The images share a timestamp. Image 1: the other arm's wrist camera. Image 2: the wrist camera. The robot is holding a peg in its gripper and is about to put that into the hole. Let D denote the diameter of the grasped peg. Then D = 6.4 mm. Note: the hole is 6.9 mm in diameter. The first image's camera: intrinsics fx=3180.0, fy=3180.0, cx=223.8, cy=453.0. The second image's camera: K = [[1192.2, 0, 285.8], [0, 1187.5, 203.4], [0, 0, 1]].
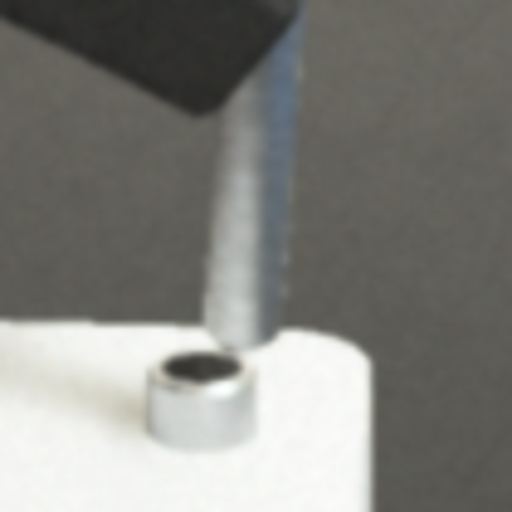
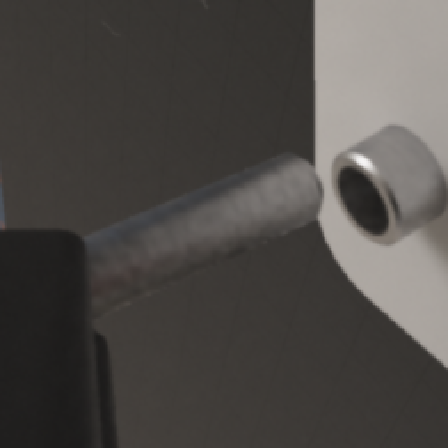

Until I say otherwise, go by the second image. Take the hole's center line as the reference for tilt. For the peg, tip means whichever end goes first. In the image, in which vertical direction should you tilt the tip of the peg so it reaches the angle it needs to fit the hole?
Up

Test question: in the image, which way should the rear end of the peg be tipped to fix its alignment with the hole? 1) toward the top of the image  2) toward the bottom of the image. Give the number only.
2

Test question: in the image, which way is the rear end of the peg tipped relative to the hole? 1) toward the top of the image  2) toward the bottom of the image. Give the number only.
1

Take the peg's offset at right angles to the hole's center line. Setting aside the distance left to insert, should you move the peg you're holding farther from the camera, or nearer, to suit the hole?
Nearer

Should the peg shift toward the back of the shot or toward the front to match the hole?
Toward the front

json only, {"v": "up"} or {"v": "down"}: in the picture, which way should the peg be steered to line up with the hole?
{"v": "down"}
